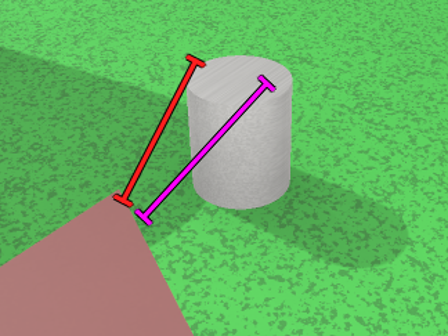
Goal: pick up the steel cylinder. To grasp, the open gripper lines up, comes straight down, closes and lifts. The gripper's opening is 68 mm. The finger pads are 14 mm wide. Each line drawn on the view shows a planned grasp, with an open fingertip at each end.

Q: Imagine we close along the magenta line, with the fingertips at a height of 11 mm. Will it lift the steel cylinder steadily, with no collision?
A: Yes
